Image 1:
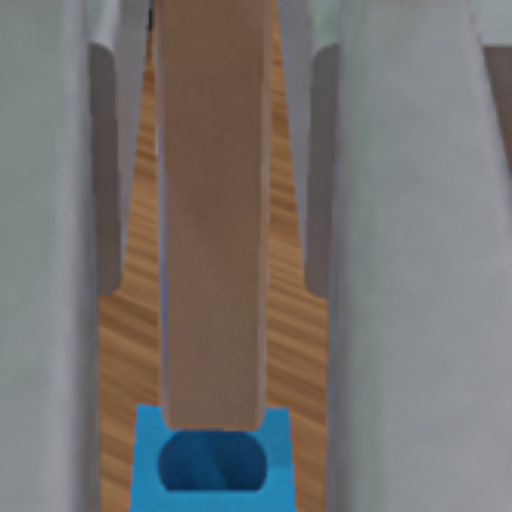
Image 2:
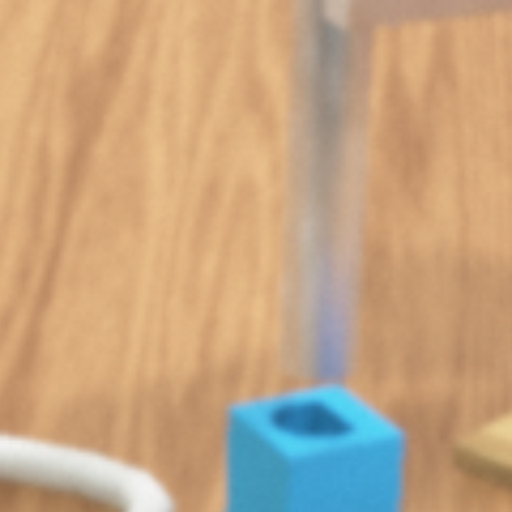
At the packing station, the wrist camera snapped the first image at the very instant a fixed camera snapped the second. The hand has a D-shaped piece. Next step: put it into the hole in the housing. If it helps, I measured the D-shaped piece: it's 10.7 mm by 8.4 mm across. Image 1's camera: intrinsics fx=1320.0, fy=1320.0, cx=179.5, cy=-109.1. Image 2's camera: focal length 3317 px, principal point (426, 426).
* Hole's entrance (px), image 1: (212, 463)
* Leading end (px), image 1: (212, 407)
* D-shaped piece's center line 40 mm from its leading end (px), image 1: (213, 68)
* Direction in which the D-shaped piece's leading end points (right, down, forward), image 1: [0.01, 0.92, 0.39]
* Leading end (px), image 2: (318, 363)
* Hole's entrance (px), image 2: (315, 418)
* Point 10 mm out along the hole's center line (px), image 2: (317, 348)
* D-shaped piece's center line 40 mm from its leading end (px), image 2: (331, 70)
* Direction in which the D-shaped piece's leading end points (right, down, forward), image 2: [-0.05, 0.91, 0.42]
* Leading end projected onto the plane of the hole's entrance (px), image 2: (316, 418)
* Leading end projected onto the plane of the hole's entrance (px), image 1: (212, 465)
